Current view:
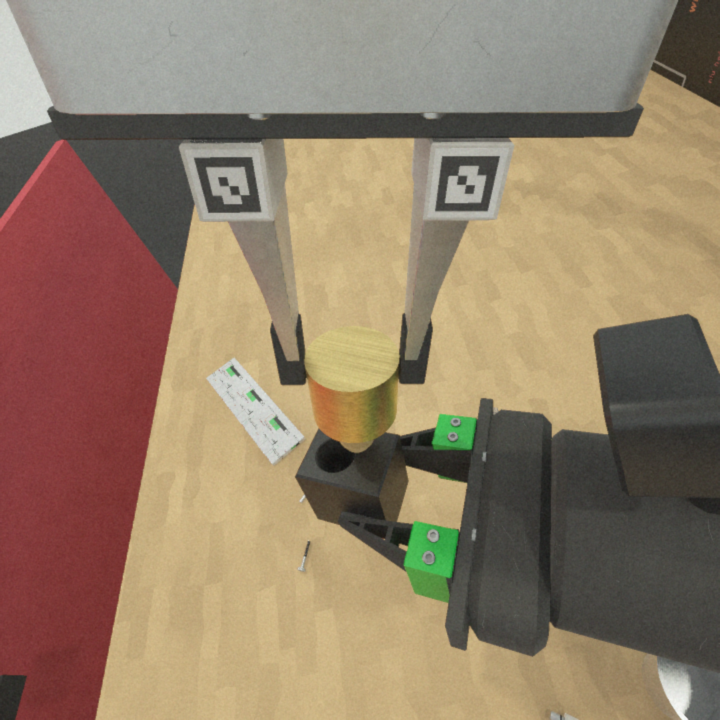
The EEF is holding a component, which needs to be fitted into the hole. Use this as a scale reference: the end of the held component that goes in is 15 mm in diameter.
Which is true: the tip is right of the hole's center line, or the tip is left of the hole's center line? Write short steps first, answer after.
Tip at (357, 442), hole at (335, 454)
Gap along the axis ≈ 0.9 mm
Pushed straight in, it lands at (357, 443)
Its miss has a component of 24.4 px right
Scale that way ≈ 2.34 px/mm
Offset = 24.4 / 2.34 = 10.4 mm
=> right
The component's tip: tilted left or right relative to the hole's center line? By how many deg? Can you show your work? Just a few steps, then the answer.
Tip at (357, 442)
50 mm back along its center line: (351, 358)
If it were straight, that would be at (330, 359)
The difference has a component of 20.1 px right
At about 2.85 px/mm, that's 20.1 / 2.85 = 7.1 mm
Its rear end leans asin(7.1 / 50) = 8° that way, so its tip points left
=> left, 8°
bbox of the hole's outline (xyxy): [316, 437, 355, 472]
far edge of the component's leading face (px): (353, 432)
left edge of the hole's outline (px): (316, 461)
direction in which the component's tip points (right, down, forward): [0.03, 0.73, 0.68]
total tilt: 9°
